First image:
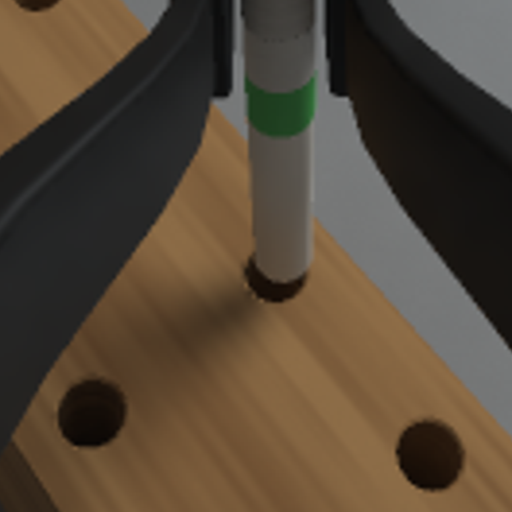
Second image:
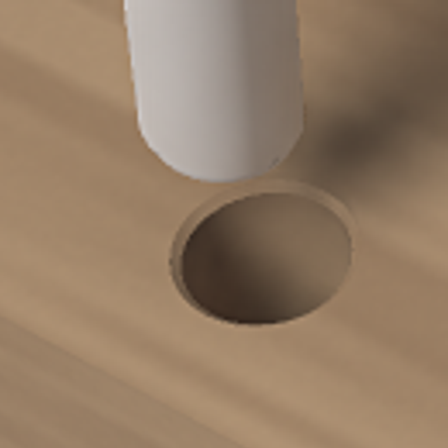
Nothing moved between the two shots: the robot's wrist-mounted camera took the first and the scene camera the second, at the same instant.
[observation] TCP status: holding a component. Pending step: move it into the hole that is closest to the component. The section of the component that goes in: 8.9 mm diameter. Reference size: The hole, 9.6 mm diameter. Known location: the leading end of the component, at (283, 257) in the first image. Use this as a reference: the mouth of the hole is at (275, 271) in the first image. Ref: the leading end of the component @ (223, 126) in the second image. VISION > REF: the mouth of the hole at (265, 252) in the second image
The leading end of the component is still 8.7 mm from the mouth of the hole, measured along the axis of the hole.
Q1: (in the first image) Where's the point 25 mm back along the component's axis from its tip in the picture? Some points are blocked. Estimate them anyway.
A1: (281, 169)
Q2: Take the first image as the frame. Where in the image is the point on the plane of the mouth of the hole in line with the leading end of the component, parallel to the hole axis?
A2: (276, 283)
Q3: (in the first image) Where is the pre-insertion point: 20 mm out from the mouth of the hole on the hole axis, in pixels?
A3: (289, 210)
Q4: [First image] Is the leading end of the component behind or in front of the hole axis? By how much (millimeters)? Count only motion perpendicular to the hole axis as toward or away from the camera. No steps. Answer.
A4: 1.8 mm in front
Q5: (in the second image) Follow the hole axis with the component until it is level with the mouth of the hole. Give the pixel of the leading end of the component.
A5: (253, 229)
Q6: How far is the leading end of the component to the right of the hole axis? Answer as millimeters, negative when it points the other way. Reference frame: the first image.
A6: +0.7
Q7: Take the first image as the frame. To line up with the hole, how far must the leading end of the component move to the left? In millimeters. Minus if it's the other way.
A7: +0.7
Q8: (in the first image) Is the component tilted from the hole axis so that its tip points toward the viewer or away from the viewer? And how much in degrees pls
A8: 0°
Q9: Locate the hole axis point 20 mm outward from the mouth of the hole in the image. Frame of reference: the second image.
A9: (193, 9)
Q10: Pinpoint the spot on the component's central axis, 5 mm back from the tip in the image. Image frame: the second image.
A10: (216, 65)
